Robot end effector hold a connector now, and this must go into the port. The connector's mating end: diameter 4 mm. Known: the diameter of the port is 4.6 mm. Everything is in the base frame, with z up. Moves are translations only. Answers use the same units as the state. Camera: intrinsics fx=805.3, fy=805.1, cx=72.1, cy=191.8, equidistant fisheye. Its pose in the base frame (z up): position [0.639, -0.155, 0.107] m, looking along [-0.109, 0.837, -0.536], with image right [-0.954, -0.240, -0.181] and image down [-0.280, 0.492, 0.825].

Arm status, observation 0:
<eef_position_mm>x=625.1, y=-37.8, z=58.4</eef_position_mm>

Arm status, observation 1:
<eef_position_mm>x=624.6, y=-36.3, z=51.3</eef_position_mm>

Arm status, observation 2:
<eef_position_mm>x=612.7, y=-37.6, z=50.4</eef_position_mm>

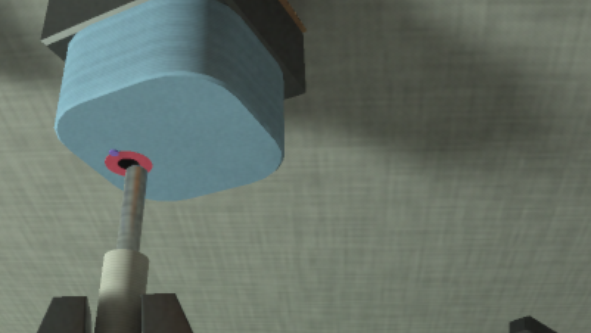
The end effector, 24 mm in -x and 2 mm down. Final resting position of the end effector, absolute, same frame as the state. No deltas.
x=588.7, y=-37.6, z=48.4
